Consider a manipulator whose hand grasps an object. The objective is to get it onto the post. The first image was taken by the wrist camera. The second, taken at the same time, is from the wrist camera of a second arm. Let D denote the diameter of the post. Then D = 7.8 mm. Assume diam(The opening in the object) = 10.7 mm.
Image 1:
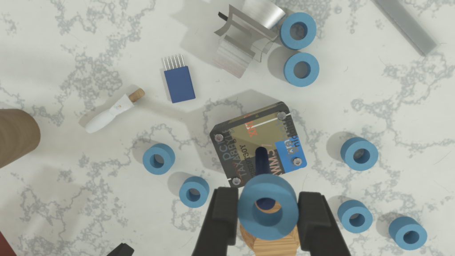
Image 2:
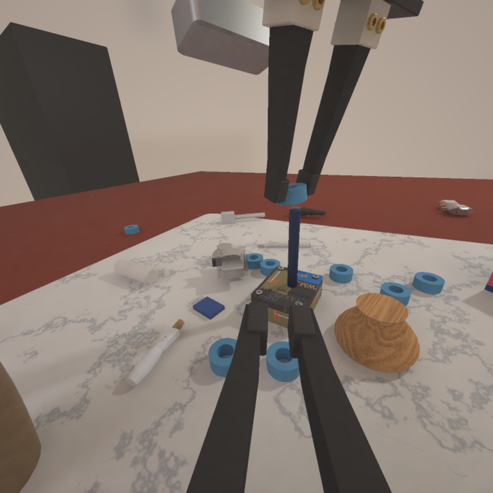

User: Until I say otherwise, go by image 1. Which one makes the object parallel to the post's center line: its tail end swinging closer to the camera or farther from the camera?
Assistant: farther

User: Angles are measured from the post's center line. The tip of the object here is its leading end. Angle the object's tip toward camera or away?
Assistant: toward

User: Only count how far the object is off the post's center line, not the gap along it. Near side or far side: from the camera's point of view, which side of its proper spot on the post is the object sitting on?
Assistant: Near side

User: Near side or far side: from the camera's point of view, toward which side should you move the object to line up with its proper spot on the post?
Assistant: Far side

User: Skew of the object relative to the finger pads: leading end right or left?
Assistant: right
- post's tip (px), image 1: [265, 201]
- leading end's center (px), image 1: [268, 200]
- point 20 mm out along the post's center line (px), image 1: [268, 232]
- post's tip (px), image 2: [295, 210]
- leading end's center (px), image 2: [291, 201]
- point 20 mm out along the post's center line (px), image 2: [296, 180]
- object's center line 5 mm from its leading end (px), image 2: [290, 193]
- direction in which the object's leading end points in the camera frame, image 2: [0.19, 0.89, 0.42]
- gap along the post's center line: 5.6 mm
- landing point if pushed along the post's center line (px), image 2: [291, 208]
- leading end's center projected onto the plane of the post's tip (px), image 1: [267, 193]

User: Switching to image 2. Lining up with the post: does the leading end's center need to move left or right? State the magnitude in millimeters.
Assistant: right, 2.5 mm

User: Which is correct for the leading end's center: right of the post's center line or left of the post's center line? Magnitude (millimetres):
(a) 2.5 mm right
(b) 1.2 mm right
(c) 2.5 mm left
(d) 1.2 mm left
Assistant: c

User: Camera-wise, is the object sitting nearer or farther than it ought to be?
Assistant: farther

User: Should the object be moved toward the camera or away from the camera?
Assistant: toward the camera

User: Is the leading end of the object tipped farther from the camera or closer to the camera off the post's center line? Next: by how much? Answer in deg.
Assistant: farther, 2°
